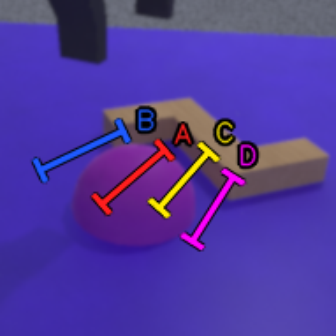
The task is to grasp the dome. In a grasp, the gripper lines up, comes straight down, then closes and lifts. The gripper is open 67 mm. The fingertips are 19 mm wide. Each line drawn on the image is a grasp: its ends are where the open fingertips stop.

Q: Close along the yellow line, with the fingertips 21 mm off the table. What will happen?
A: A finger hits the dome on the way in.
